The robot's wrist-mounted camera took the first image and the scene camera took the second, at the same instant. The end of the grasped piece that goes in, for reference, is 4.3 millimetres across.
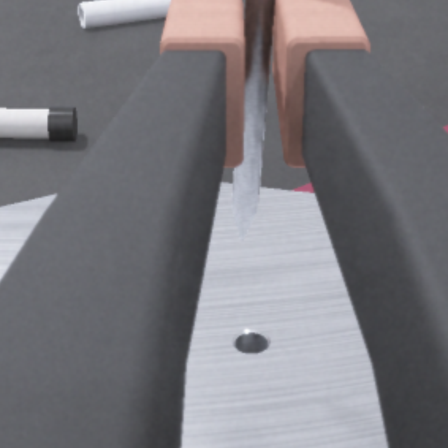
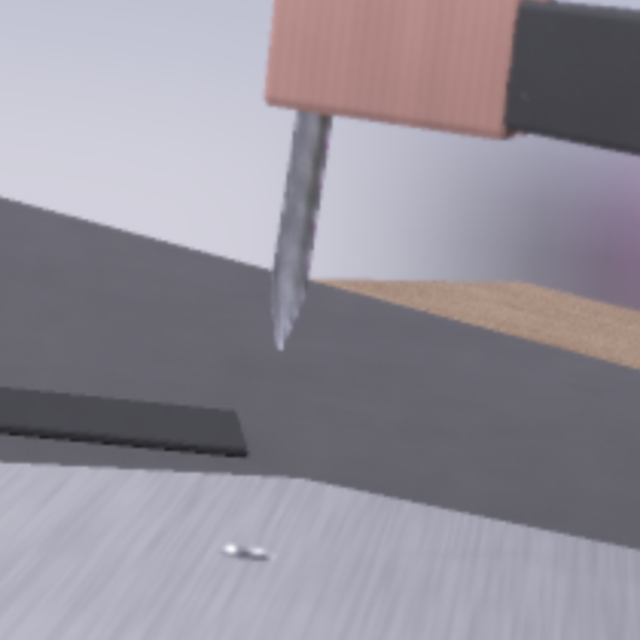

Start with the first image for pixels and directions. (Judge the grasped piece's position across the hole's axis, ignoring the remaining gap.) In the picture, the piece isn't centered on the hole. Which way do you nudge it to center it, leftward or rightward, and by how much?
Rightward, 1.9 mm
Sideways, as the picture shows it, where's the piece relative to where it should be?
Too far left
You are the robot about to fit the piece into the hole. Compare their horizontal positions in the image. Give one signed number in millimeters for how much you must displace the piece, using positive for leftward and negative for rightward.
-1.9 mm
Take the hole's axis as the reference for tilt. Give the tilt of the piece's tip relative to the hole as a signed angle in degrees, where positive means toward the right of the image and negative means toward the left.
-3°
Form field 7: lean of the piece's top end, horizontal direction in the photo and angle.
Right, 3°
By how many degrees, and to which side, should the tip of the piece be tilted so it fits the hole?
3° to the right
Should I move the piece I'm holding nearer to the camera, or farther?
I should move it farther.
